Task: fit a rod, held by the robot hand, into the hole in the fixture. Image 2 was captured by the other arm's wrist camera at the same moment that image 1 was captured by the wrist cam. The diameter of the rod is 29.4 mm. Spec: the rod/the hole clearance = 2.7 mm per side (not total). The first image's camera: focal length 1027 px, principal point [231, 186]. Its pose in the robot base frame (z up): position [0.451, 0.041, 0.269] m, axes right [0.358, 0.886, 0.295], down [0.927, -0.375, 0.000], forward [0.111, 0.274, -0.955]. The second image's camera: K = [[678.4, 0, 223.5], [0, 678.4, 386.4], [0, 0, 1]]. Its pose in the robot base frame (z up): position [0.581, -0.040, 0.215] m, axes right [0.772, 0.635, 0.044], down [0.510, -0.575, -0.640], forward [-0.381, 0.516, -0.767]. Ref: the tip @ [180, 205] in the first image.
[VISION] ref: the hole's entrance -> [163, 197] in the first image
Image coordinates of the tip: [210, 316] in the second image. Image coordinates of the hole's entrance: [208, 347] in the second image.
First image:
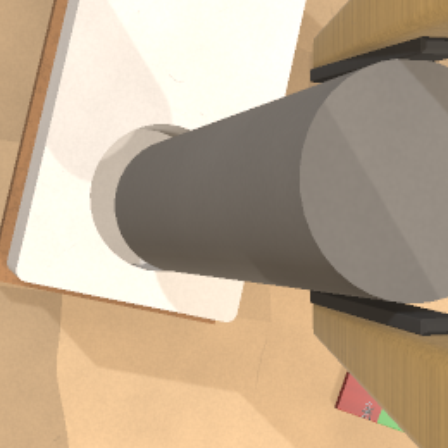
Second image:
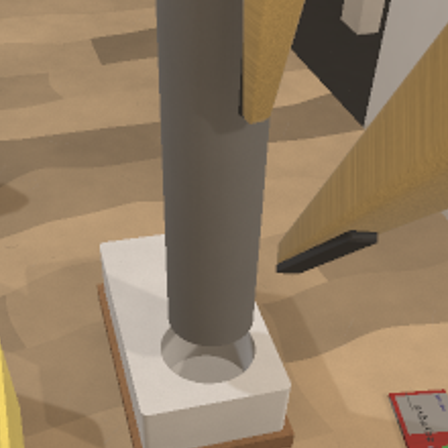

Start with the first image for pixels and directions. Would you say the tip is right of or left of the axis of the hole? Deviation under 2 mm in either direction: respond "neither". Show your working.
Tip at [180, 205], hole at [163, 197]
Gap along the axis ≈ 16.8 mm
Pushed straight in, it lands at [162, 203]
Its miss has a component of 0.7 px left
Scale that way ≈ 4.14 px/mm
Offset = 0.7 / 4.14 = 0.2 mm
So: neither
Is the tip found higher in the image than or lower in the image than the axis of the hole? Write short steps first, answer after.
Tip at [180, 205], hole at [163, 197]
Gap along the axis ≈ 16.8 mm
Pushed straight in, it lands at [162, 203]
Its miss has a component of 6.2 px down in the image
Scale that way ≈ 4.24 px/mm
Offset = 6.2 / 4.24 = 1.5 mm
So: lower
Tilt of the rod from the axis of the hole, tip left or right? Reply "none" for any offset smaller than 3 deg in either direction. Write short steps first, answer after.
Tip at [180, 205]
50 mm back along its center line: [254, 197]
If it were straight, that would be at [251, 210]
The difference has a component of 2.7 px right
At about 5.47 px/mm, that's 2.7 / 5.47 = 0.5 mm
Its back end leans asin(0.5 / 50) = 1° that way, so its tip points left
So: none
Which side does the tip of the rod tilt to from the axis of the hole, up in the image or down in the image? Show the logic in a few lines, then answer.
Tip at [180, 205]
50 mm back along its center line: [254, 197]
If it were straight, that would be at [251, 210]
The difference has a component of 13.0 px up in the image
At about 5.76 px/mm, that's 13.0 / 5.76 = 2.3 mm
Its back end leans asin(2.3 / 50) = 3° that way, so its tip points down in the image
So: down
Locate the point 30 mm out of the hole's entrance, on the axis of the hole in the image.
[196, 199]
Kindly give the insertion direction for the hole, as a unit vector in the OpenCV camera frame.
[-0.30, 0.00, 0.96]
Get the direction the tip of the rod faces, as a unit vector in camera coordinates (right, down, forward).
[-0.30, 0.05, 0.95]
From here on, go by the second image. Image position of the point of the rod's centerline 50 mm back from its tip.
[213, 188]
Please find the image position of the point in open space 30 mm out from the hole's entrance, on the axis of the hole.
[210, 285]
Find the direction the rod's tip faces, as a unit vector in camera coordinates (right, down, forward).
[-0.03, 0.67, 0.74]
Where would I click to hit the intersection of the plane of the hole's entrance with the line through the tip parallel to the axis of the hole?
[209, 350]
